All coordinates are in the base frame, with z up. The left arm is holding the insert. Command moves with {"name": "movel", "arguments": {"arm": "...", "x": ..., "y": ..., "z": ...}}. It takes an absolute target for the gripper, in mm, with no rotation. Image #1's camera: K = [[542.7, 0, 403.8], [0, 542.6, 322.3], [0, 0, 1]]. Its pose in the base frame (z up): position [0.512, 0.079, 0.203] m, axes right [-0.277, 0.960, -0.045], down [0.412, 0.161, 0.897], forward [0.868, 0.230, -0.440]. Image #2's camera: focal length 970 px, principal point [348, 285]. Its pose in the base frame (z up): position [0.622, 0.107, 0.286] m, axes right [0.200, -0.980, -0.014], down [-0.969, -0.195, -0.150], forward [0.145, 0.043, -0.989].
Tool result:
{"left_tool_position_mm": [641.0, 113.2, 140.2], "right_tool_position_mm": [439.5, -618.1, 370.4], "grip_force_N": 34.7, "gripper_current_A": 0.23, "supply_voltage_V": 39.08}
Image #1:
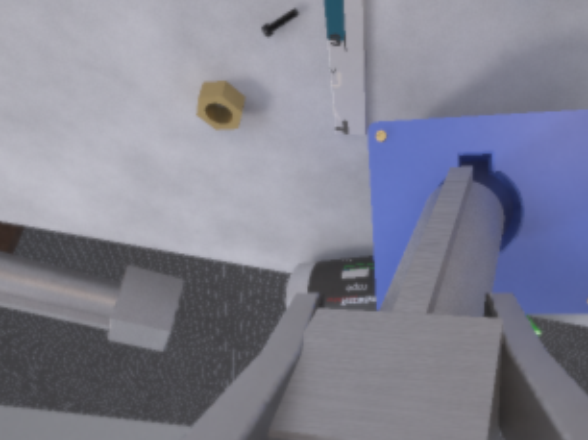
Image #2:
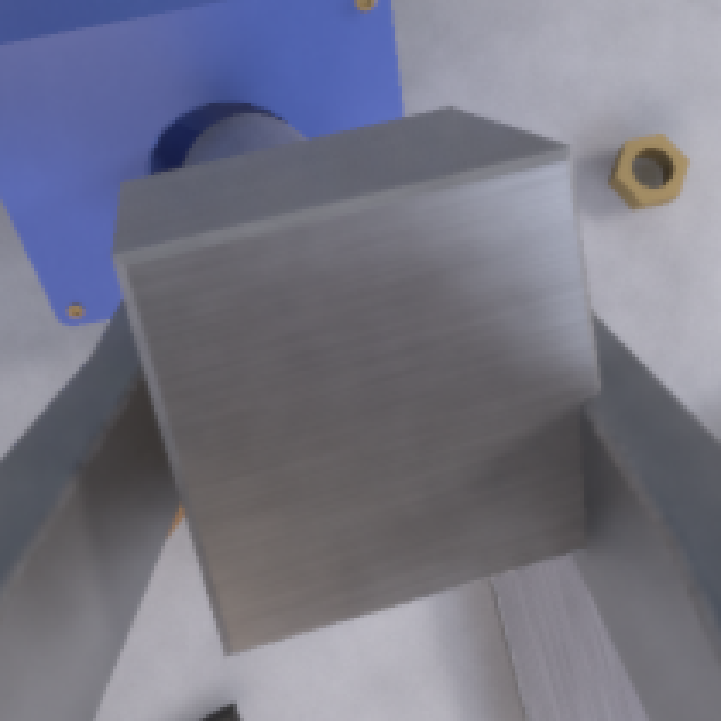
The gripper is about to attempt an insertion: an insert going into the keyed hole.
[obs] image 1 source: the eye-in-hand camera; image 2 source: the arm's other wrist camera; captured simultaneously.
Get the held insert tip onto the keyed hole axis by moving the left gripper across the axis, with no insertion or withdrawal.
{"name": "movel", "arguments": {"arm": "left", "x": 638.4, "y": 117.6, "z": 139.3}}
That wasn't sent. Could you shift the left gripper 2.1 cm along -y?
{"name": "movel", "arguments": {"arm": "left", "x": 641.0, "y": 92.2, "z": 140.2}}
